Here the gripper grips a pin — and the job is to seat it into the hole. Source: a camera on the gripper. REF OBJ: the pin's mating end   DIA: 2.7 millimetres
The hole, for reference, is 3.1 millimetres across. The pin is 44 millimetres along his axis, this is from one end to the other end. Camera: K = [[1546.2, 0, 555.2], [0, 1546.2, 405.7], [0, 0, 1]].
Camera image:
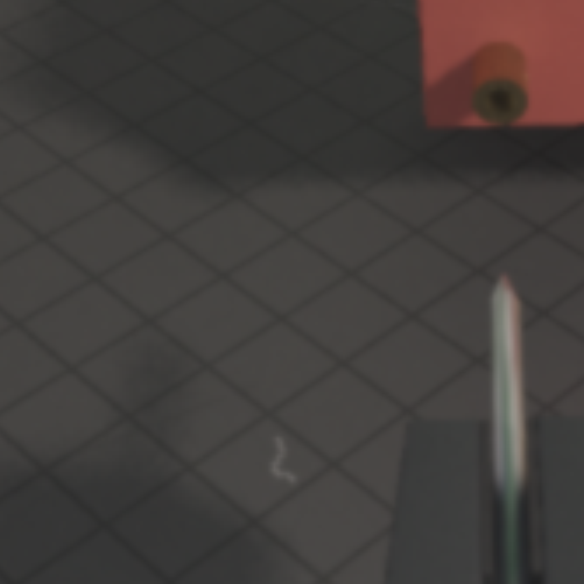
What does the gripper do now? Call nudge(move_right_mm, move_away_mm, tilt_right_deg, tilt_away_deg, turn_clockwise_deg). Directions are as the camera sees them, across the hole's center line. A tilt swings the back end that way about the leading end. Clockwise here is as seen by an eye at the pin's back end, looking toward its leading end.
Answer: nudge(0.2, 0.0, 0, 0, 0)
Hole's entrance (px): x=500, y=101
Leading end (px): x=503, y=275
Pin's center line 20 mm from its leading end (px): x=508, y=435
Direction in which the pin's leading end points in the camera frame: [-0.04, -0.72, 0.69]
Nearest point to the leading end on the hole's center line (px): x=505, y=275
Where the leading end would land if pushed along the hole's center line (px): x=498, y=101
